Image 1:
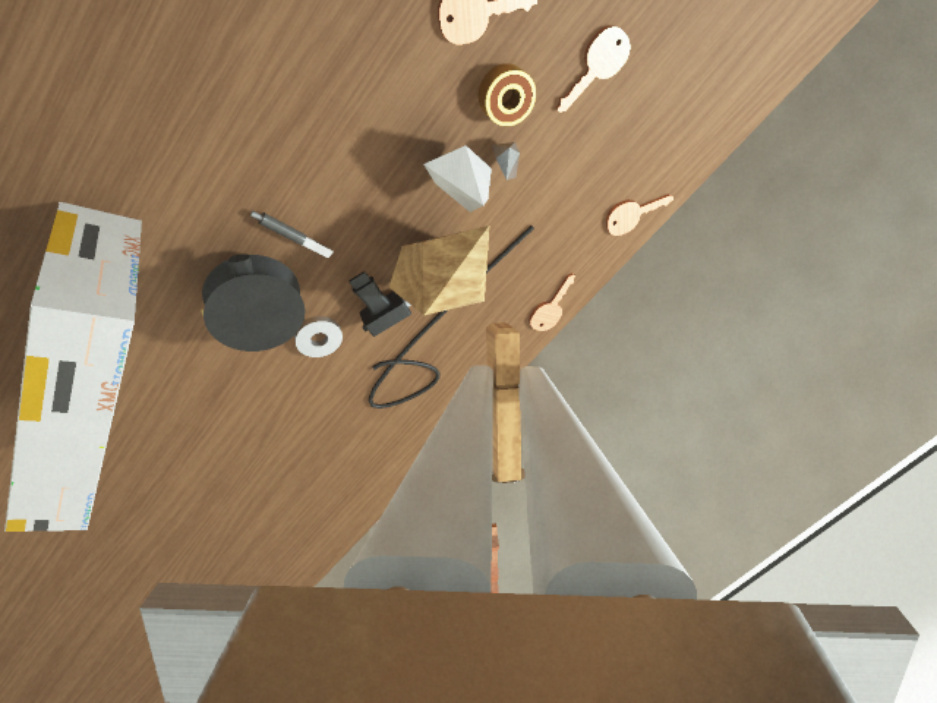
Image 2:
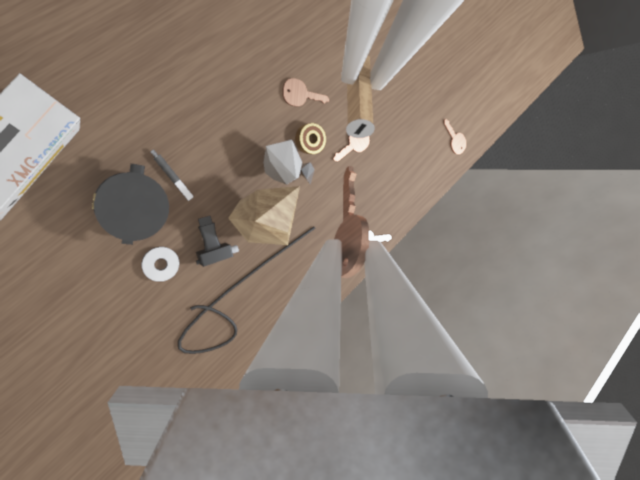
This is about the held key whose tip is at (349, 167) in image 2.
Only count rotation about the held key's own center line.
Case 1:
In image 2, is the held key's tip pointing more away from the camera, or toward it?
Away
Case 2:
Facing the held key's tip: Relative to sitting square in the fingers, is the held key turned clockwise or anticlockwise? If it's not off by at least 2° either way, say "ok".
Anticlockwise
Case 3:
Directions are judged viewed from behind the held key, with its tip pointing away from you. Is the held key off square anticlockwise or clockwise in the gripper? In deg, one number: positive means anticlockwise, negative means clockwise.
-28
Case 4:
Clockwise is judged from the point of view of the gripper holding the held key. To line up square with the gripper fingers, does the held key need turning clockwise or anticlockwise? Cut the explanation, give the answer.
Anticlockwise
